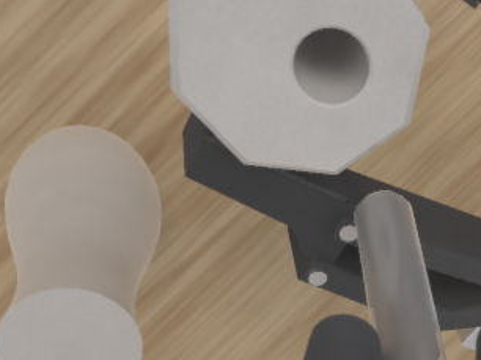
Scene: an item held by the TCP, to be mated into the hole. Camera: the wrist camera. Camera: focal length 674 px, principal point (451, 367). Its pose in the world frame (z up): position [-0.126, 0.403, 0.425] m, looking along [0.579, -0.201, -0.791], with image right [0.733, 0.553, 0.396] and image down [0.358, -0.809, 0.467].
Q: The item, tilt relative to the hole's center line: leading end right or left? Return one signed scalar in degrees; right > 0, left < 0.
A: 2

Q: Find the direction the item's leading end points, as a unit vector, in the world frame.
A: [-0.10, 0.43, -0.90]

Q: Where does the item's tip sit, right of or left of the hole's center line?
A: Right

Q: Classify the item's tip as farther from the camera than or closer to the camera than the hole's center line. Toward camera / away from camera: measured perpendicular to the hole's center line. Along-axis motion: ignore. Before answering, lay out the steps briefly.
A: Leading end at (382, 211), hole at (332, 68)
Gap along the axis ≈ 4.2 mm
Pushed straight in, it lands at (380, 201)
Its miss has a component of 138.5 px farther from the camera
Scale that way ≈ 4.61 px/mm
Offset = 138.5 / 4.61 = 30.0 mm
Answer: Farther

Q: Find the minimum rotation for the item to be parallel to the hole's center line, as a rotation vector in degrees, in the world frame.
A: [-7, -4, -1]

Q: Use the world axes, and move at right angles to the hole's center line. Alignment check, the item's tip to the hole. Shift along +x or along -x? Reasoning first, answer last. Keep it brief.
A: Move right ≈ -3.1 mm, along [0.66, 0.72, 0.23]
Move farther from the camera ≈ -30.1 mm, along [0.75, -0.62, -0.23]
x: -3.1 × 0.66 + -30.1 × 0.75 = -24.6 mm
Answer: -x

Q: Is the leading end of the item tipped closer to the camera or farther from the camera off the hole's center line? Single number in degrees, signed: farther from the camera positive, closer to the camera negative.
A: -8

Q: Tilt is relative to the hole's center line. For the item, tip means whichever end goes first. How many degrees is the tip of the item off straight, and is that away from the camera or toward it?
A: 8°, toward the camera

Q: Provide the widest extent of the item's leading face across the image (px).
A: 52 px

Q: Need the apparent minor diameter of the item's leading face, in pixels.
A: 40 px

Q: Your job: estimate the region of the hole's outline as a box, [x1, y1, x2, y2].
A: [293, 29, 369, 105]

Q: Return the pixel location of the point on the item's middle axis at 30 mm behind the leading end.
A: (403, 317)

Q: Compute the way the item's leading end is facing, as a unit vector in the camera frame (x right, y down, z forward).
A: [-0.19, -0.80, 0.57]

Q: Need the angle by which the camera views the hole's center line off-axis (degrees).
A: 22°

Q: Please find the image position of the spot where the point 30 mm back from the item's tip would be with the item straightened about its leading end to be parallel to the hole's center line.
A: (405, 301)
